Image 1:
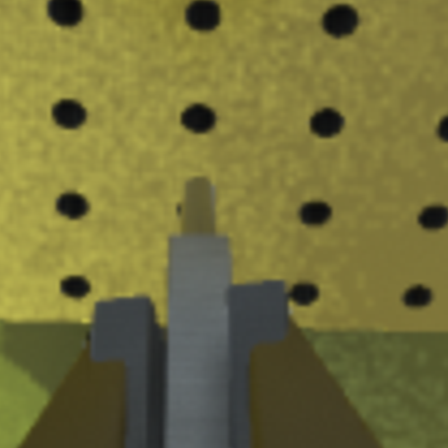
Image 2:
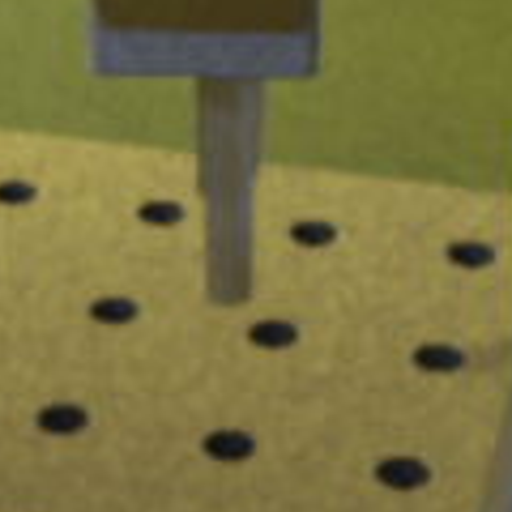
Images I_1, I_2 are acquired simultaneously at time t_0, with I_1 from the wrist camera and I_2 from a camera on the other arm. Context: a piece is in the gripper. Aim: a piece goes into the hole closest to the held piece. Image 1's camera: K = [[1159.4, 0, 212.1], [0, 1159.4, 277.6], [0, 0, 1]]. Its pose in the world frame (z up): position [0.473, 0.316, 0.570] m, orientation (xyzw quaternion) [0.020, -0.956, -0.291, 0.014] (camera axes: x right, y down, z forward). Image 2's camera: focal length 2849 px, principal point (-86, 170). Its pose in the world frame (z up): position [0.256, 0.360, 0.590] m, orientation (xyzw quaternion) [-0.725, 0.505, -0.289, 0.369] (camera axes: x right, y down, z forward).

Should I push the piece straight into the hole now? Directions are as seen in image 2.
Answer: Yes. It's lined up and straight, so slide it straight in.
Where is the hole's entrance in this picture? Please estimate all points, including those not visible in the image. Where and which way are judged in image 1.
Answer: (198, 118)
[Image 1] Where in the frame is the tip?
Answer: (198, 189)
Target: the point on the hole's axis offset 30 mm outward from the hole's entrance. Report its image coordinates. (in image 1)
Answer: (198, 245)
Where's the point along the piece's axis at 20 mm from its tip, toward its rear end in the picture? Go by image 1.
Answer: (198, 284)
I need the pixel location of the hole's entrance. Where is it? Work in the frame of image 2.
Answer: (229, 445)
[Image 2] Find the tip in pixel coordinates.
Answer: (229, 294)
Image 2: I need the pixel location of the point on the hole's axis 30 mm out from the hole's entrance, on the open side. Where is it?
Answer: (229, 182)
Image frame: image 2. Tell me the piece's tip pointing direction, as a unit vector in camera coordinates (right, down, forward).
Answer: [0.06, 0.85, 0.53]
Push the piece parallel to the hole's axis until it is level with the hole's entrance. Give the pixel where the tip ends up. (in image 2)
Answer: (229, 445)
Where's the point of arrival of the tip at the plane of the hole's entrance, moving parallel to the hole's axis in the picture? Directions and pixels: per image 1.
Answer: (198, 118)
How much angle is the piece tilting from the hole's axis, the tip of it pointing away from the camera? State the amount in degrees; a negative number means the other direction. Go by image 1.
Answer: 0
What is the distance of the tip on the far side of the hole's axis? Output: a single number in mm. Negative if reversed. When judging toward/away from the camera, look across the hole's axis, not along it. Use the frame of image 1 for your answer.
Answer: 0
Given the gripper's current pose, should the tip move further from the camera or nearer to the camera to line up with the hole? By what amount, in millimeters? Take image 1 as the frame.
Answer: 0 mm
